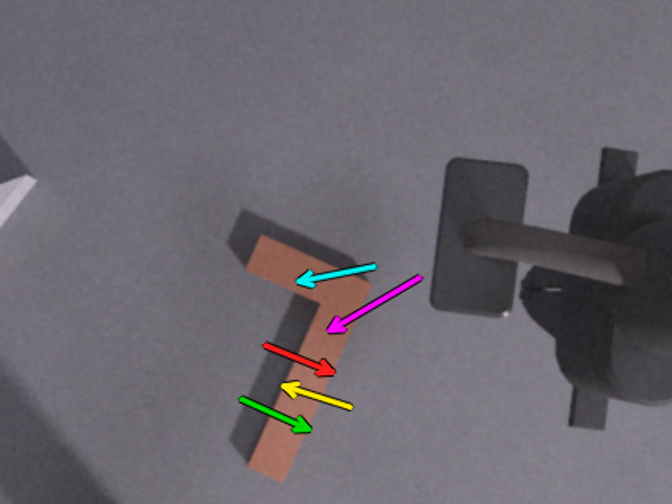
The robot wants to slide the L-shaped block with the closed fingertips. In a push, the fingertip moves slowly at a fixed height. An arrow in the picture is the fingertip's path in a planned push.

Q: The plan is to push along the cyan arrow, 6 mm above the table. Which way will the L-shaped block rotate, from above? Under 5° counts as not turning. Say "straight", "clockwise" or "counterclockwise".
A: counterclockwise
